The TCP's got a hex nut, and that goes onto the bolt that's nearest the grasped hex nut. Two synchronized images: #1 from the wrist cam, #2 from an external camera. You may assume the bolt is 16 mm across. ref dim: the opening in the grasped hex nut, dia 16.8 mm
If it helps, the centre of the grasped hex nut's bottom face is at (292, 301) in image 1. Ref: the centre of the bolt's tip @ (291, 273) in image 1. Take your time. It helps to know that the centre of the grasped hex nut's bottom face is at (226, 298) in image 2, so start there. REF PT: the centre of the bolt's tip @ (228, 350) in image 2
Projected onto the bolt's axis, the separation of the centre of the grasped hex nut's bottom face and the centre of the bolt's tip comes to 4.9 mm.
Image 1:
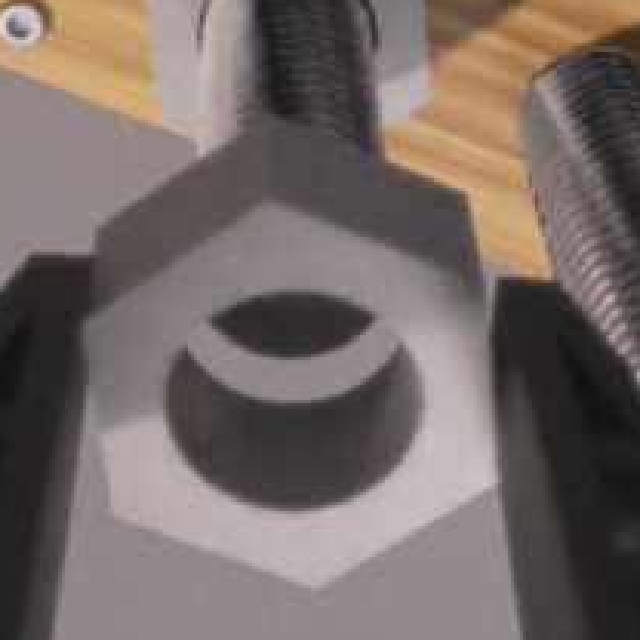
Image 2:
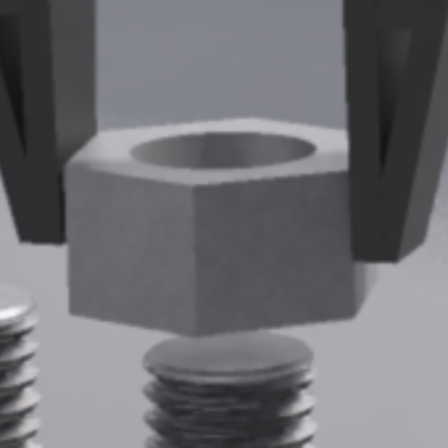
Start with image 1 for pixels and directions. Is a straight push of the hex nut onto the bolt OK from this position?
Yes. It's lined up and straight, so guide it straight on.
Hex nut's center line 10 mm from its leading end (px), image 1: (293, 375)
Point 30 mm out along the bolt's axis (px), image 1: (294, 513)
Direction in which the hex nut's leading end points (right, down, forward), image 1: [0.00, -0.45, 0.89]
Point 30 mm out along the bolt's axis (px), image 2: (222, 22)
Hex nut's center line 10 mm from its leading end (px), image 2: (223, 189)
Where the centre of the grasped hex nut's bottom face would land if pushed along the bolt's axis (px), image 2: (227, 351)
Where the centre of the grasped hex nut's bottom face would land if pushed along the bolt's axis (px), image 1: (291, 268)
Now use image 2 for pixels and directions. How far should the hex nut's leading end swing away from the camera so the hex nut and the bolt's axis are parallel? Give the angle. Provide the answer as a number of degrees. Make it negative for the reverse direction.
0
